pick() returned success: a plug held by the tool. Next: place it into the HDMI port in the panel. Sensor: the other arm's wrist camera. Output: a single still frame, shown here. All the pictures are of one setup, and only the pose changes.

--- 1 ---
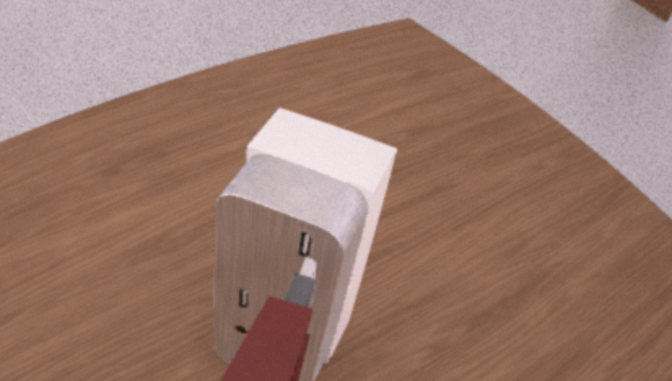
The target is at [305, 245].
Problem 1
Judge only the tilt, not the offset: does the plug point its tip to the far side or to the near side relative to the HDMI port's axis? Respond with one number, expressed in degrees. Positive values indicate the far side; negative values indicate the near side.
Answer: -6
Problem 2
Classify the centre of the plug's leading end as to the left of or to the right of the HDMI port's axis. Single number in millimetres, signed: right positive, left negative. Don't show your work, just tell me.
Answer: 7
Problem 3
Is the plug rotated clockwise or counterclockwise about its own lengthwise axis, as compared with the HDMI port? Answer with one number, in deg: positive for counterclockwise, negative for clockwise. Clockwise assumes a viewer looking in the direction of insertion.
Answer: 2
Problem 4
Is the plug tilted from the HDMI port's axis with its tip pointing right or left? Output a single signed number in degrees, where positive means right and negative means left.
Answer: -9
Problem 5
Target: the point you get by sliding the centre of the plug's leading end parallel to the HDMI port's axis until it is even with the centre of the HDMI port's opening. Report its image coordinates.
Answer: [321, 250]

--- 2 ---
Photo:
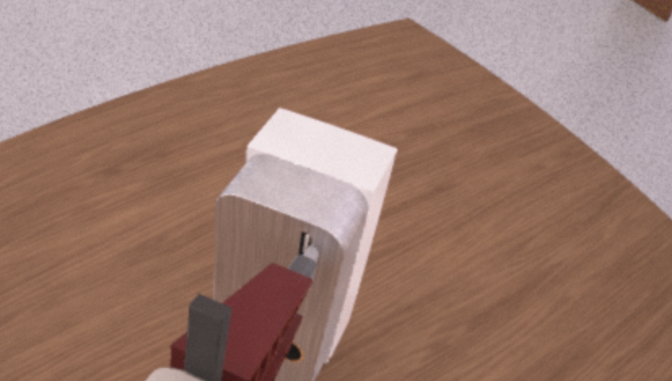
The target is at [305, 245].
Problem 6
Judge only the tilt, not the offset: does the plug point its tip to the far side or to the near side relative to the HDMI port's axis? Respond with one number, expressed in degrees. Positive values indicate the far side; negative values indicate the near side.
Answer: 9
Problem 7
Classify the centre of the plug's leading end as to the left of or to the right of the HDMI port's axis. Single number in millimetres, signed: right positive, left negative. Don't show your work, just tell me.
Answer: 6
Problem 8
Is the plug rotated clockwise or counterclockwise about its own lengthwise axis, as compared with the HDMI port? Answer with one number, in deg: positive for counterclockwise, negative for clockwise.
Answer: 0
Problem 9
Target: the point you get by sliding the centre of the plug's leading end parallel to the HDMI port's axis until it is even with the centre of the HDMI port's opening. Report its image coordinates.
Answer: [313, 256]

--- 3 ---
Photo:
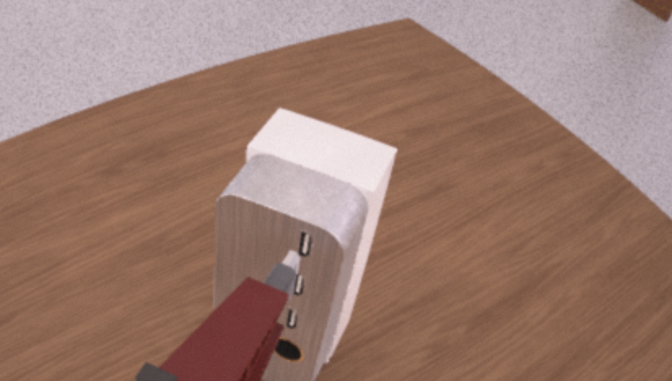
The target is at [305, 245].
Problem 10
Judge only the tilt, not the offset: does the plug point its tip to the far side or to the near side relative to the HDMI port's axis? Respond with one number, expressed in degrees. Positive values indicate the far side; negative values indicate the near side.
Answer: 0
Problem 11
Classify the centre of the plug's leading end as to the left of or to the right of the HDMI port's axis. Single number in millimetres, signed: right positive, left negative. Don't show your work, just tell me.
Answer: 0
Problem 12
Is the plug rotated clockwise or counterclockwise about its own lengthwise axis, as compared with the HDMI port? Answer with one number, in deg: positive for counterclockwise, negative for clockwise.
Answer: 0
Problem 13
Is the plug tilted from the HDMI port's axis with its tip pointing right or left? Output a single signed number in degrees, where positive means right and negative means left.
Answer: 0
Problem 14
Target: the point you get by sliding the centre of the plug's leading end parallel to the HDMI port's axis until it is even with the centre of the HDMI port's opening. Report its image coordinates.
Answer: [305, 245]

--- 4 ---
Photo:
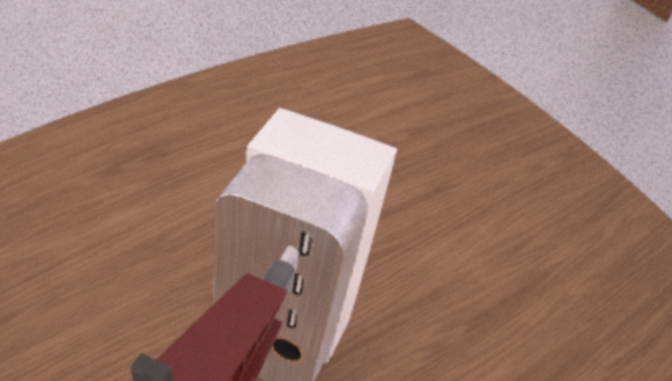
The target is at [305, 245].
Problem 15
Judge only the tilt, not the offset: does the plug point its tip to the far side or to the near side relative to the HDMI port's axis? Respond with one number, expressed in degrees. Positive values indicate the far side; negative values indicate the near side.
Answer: -3
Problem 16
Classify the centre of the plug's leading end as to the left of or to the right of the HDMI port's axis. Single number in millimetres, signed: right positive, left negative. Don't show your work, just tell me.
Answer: -2
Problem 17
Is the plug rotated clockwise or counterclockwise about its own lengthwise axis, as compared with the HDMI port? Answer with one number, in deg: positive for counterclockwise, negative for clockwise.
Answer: 0
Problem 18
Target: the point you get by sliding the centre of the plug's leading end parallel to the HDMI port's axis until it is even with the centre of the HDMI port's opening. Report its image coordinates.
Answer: [301, 243]

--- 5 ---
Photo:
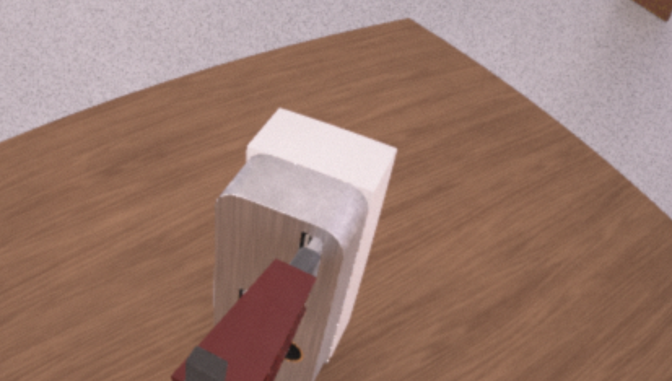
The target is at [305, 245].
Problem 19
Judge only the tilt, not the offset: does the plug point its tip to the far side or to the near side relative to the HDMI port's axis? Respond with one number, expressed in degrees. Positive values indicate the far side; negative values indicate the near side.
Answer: 5
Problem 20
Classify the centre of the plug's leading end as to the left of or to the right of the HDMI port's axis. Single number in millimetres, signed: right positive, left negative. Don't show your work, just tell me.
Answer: 5
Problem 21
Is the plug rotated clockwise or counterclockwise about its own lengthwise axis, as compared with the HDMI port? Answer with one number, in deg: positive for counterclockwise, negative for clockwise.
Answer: 0
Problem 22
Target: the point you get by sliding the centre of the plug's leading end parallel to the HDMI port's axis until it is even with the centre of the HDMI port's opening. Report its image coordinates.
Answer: [317, 249]

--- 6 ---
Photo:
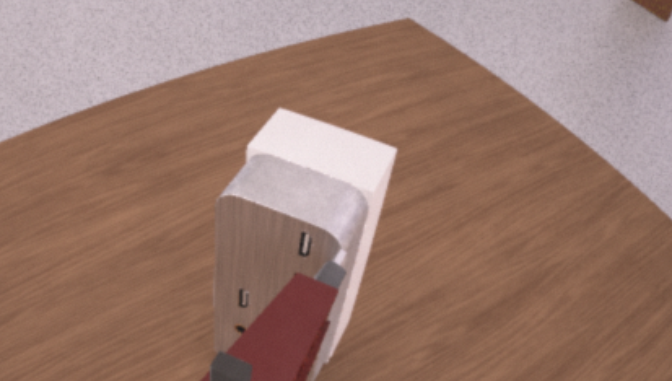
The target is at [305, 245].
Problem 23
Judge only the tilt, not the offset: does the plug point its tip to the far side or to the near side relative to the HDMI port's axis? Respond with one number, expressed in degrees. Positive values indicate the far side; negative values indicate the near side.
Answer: 1
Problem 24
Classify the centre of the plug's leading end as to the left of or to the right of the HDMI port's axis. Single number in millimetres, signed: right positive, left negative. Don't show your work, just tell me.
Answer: 15
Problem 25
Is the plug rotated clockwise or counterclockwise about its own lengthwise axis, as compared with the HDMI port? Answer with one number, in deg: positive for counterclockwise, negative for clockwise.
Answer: -18
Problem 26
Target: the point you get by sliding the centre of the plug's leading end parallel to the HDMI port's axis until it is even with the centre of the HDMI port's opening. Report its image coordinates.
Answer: [338, 260]

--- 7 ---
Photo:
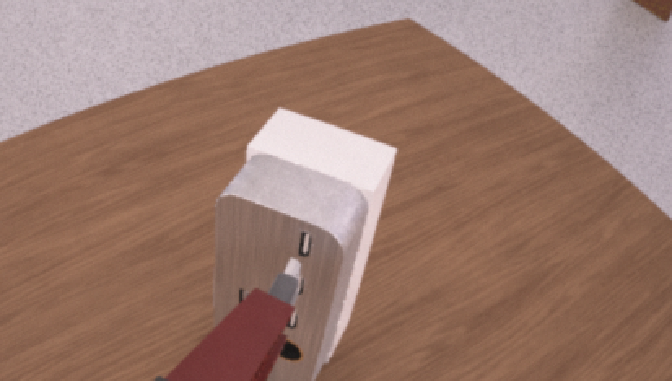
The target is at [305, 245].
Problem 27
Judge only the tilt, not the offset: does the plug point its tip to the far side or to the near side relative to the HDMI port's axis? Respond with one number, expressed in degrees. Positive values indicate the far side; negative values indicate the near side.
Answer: -3
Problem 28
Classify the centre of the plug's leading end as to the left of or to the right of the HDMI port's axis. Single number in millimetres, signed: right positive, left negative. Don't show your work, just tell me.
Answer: 2
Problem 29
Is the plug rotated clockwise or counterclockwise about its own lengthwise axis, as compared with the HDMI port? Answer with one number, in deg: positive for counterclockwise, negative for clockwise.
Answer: 0
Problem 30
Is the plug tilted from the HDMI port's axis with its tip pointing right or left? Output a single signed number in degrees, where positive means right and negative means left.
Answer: -5
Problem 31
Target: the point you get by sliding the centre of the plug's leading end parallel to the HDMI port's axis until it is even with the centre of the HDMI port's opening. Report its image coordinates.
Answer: [305, 252]

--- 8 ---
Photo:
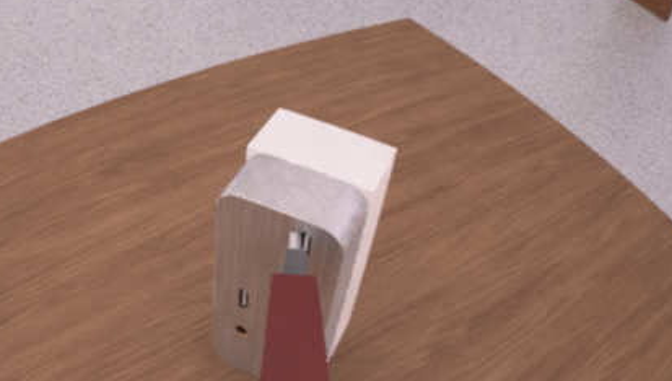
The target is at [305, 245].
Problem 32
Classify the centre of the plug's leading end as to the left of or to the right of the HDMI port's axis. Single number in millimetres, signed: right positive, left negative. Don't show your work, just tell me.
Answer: -4
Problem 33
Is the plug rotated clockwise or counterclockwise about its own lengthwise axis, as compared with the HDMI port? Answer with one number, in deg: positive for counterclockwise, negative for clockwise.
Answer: 0
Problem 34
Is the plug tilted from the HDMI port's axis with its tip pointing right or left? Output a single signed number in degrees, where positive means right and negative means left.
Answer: -24
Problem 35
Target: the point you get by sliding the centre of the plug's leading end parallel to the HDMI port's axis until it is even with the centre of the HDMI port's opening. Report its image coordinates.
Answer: [296, 240]
